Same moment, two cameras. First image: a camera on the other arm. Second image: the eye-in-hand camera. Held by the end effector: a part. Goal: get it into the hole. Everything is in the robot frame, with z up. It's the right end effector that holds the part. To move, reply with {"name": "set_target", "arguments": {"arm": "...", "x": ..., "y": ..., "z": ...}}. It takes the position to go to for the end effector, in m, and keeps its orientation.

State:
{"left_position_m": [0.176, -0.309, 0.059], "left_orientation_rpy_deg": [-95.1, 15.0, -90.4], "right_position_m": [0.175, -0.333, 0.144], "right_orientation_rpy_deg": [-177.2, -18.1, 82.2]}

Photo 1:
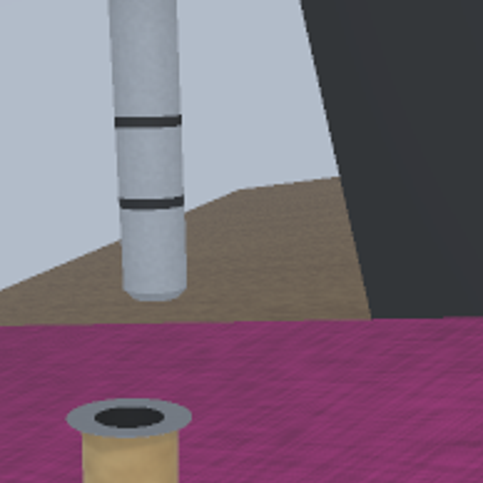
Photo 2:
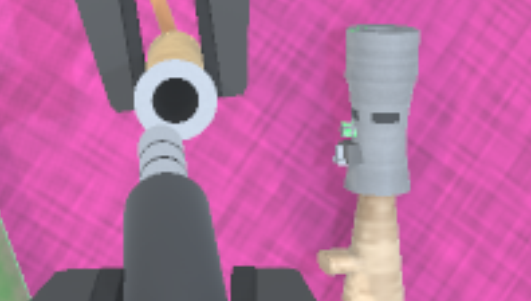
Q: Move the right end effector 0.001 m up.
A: {"name": "set_target", "arguments": {"arm": "right", "x": 0.175, "y": -0.333, "z": 0.145}}
